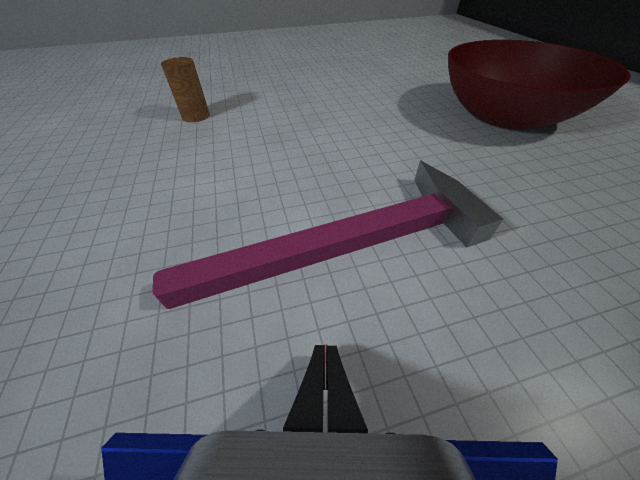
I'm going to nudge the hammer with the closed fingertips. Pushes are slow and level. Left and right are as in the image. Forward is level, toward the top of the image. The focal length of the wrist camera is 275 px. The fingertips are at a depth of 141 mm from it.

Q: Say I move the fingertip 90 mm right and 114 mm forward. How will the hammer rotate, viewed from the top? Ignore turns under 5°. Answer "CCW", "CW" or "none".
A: CW

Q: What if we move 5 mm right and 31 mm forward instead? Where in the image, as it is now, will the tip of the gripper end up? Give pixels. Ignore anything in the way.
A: (333, 297)
